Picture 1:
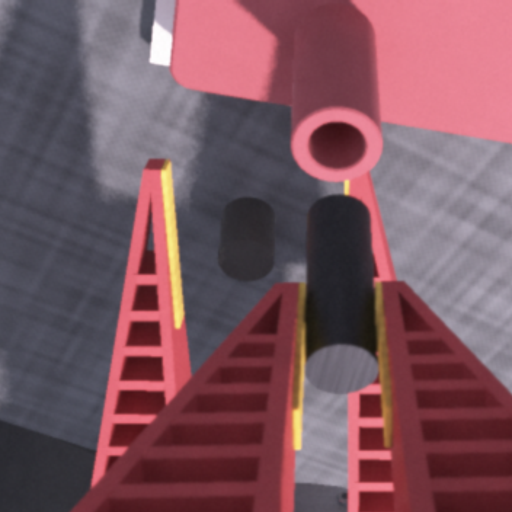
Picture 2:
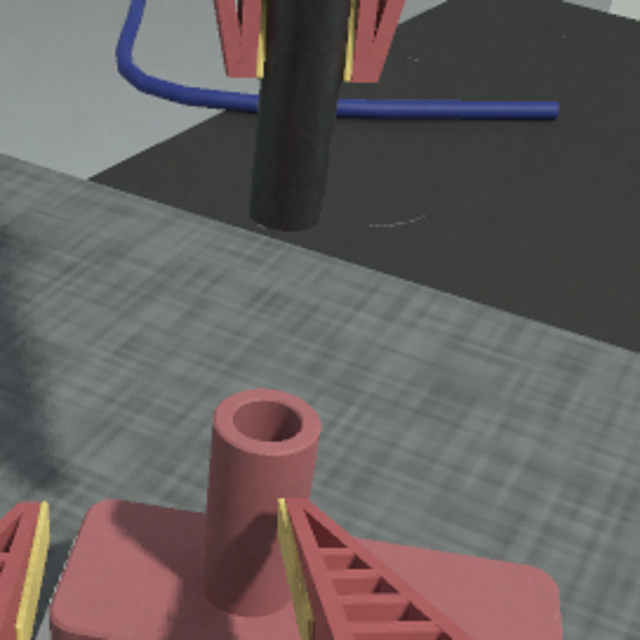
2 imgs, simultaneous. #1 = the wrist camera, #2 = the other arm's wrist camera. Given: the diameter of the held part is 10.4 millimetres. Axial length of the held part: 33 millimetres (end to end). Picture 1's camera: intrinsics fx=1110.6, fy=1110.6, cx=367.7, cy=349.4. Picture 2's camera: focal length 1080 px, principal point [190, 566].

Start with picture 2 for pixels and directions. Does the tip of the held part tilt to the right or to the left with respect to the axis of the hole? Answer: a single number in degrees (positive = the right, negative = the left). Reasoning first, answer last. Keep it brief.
Tip at [285, 213]
20 mm back along its center line: [301, 67]
If it were straight, that would be at [301, 67]
The difference has a component of 0.0 px to the right
At about 7.78 px/mm, that's 0.0 / 7.78 = 0.0 mm
Its tail end leans asin(0.0 / 20) = 0° that way
Answer: 0

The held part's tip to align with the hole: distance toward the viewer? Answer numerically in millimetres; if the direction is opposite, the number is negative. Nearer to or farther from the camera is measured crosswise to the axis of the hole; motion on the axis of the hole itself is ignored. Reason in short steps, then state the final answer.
Picture 2: tip at [285, 213], hole at [267, 419]
Picture 1: tip at [339, 219], hole at [336, 146]
Let g be the gap along the axis, d the offset away from picture 2's camera, and s the offset to the right in picture 2
s ≈ -1.0 mm
In picture 2 it looks 28.8 mm out along the axis: 0.81 g + 0.59 d = 28.8
In picture 1 it looks 11.5 mm out along the axis: 0.6 g - 0.79 d + 0.12 s = 11.5
Solving: g = 29.8 mm, d = 7.9 mm
Answer: 7.9
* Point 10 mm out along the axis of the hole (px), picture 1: [337, 180]
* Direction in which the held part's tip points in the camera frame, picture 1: [-0.03, -0.73, 0.68]
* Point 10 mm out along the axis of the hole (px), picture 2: [273, 365]
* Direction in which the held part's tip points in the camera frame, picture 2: [-0.05, 0.71, 0.70]
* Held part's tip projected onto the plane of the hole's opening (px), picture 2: [264, 389]
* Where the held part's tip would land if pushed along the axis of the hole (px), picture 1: [337, 110]

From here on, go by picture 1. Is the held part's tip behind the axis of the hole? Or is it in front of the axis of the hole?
In front

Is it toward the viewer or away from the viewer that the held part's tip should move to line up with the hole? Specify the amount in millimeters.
Away, 7.9 mm
